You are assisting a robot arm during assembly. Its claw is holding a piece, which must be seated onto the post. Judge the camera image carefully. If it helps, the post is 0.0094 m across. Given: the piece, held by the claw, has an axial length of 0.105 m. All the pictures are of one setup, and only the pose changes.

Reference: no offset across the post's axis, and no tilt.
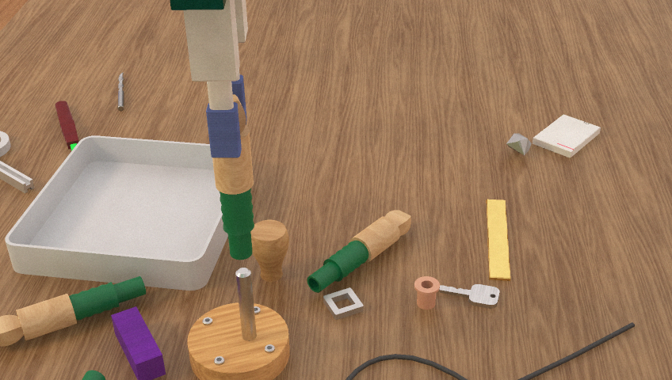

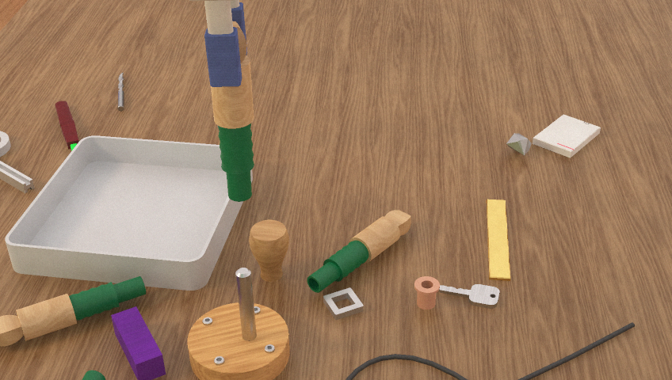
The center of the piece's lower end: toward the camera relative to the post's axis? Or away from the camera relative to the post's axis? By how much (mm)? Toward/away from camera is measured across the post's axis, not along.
Away, 0.7 mm

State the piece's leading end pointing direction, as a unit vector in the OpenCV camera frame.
[0.01, 0.83, 0.56]

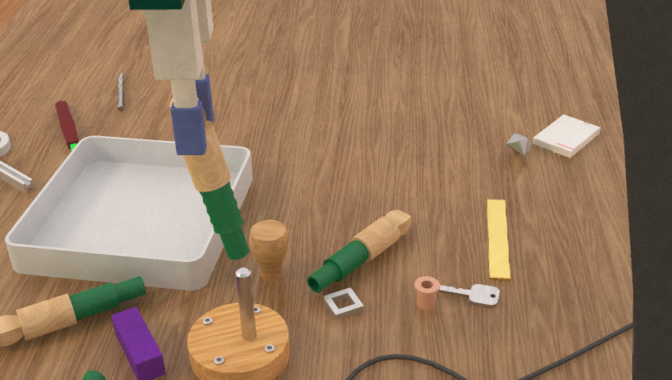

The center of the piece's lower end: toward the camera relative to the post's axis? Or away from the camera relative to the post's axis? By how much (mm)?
Away, 0.3 mm

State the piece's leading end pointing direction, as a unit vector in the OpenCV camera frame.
[0.24, 0.85, 0.47]

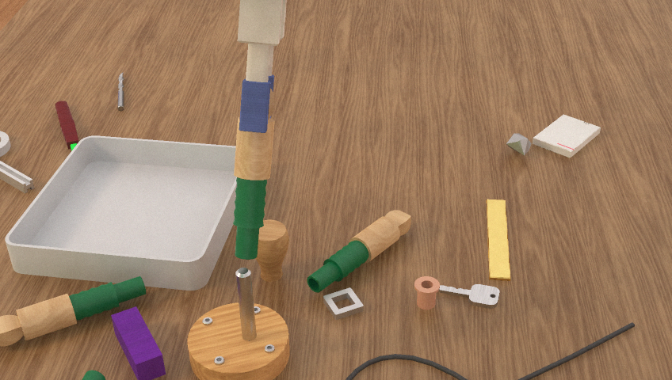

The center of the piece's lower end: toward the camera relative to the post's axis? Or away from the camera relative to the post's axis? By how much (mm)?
Away, 4.4 mm

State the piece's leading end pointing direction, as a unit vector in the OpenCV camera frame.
[-0.10, 0.97, 0.24]

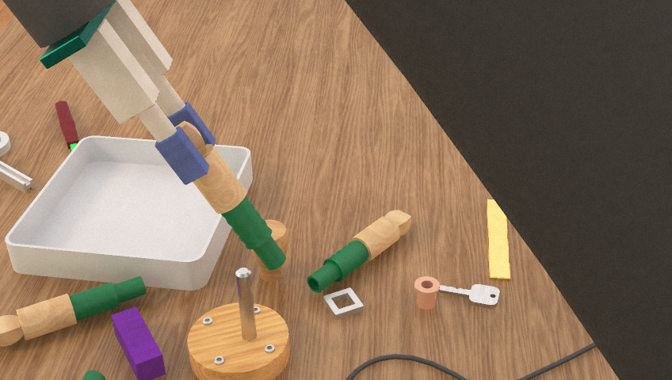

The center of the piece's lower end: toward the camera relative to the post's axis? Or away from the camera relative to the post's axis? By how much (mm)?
Toward, 2.7 mm

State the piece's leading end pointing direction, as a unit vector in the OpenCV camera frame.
[0.50, 0.75, 0.44]

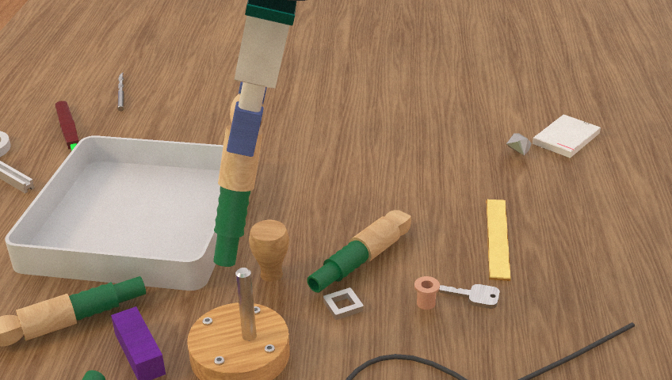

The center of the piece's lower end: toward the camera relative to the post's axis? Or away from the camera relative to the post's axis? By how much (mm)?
Away, 6.0 mm

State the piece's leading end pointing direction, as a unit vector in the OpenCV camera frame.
[-0.18, 0.94, 0.30]

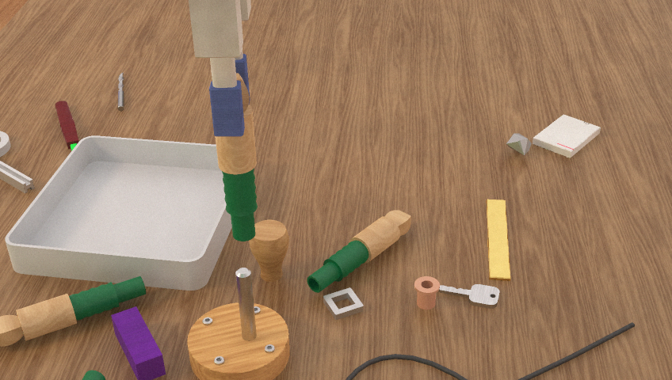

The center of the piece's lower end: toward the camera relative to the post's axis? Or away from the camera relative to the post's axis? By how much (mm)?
Away, 3.7 mm

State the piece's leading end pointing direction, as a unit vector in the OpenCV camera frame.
[0.02, 0.83, 0.56]
